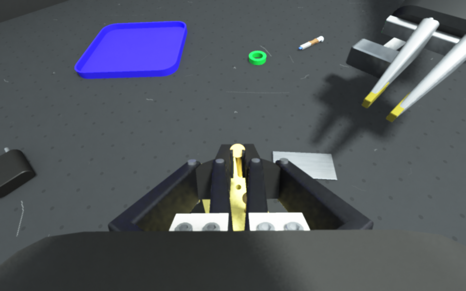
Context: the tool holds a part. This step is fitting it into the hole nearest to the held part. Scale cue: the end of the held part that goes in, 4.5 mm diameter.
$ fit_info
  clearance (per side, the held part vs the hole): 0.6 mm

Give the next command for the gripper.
Tilt the part's tail end 6° away from the viewer, pivoting on its tip. Move the part 1.9 mm to the left and 2.3 mm toward the viewer. Then slide it straight in.
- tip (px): [240, 177]
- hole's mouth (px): [238, 187]
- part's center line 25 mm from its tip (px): [239, 166]
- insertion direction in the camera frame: [0.04, 0.56, 0.83]
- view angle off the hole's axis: 22°
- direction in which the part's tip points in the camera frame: [0.07, 0.48, 0.88]
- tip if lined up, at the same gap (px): [238, 179]
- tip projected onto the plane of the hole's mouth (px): [240, 184]
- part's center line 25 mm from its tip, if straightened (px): [240, 163]
